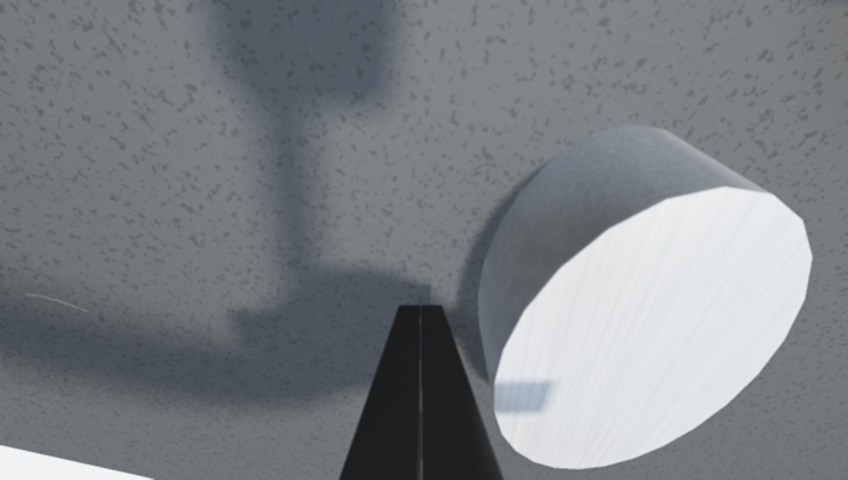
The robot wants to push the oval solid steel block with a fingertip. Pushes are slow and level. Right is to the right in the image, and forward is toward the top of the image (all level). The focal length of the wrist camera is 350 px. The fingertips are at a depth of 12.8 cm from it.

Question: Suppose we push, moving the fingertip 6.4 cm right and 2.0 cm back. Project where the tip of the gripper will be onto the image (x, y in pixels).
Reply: (579, 346)

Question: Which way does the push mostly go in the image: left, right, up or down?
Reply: right

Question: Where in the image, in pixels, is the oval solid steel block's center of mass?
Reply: (599, 330)

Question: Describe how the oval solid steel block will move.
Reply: It slides, and turns counterclockwise by about 20° (seen from above).

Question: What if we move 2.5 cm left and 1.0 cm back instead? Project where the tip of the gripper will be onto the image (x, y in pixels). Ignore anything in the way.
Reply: (355, 331)
